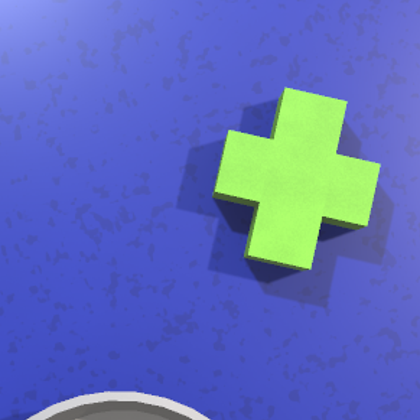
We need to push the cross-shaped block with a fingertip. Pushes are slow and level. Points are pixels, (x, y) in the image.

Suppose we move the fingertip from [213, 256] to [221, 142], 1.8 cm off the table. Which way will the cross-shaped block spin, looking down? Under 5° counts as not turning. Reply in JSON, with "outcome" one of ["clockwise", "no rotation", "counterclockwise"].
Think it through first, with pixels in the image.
In the image, it goes mostly up.
The center of mass is at [294, 181].
The push's line passes left of the center of mass.
Pushing up, left of the center of mass, turns it clockwise.
Answer: {"outcome": "clockwise"}
